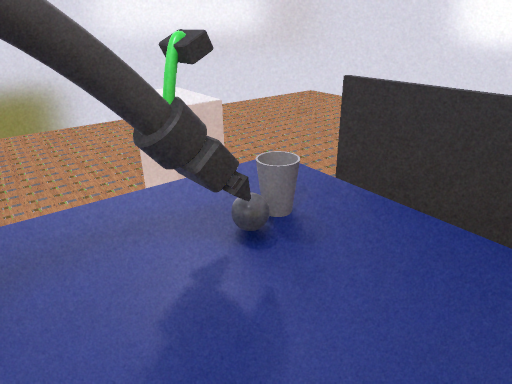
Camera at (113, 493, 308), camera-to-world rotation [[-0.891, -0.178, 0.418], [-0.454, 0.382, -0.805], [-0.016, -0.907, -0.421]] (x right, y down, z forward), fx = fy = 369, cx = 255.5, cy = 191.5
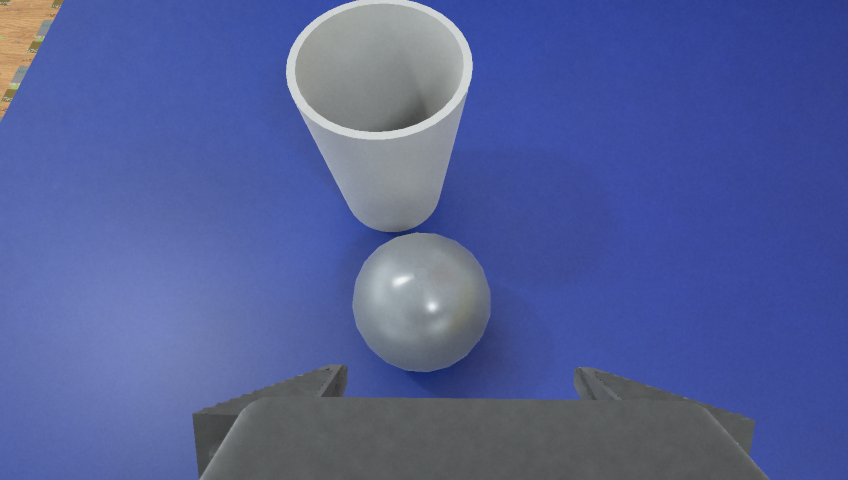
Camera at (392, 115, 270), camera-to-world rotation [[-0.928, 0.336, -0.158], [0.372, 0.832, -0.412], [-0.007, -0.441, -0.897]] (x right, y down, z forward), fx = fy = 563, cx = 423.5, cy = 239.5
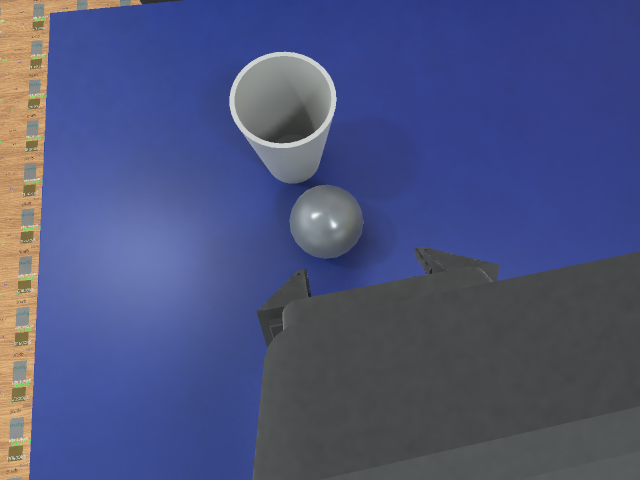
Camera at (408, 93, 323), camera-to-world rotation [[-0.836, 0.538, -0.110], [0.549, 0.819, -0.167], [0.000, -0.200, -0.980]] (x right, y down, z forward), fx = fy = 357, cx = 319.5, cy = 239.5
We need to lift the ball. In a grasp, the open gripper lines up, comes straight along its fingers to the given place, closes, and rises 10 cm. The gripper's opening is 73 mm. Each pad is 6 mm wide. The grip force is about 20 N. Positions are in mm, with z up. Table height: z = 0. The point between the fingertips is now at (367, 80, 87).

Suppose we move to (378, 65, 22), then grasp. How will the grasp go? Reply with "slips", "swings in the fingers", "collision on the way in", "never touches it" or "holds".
never touches it
